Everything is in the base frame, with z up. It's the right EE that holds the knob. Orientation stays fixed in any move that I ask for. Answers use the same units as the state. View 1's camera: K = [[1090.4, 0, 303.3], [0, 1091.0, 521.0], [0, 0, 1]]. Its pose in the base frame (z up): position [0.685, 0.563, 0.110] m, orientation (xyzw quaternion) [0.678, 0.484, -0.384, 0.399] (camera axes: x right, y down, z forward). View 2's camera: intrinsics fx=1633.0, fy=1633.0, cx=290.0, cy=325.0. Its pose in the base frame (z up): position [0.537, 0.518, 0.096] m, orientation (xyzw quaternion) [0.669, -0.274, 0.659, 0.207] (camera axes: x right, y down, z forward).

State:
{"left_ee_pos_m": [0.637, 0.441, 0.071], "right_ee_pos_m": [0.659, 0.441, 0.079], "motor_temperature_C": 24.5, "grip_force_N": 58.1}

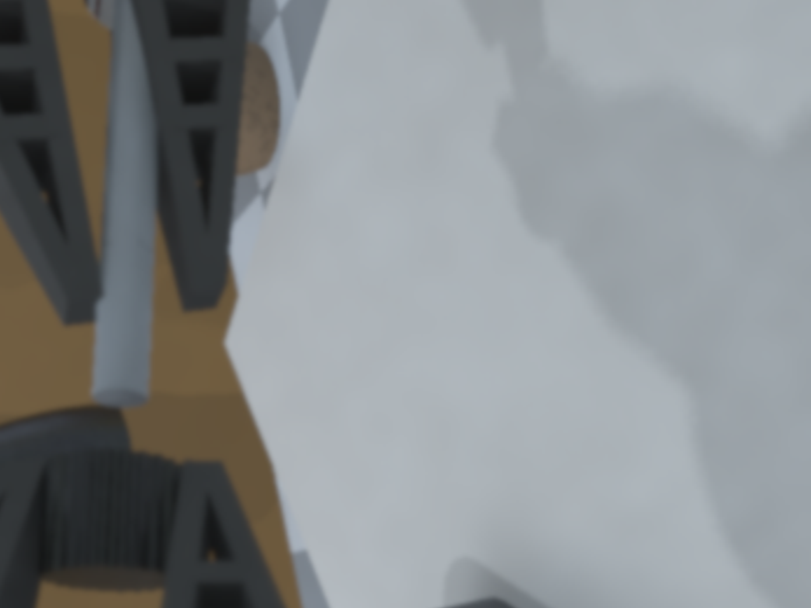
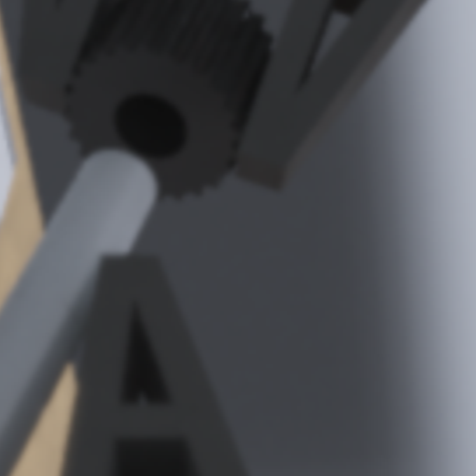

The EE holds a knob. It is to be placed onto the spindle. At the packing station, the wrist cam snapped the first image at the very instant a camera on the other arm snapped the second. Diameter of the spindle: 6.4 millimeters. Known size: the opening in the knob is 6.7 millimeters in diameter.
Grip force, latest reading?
58.1 N
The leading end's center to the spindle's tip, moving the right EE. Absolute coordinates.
[0.651, 0.441, 0.077]
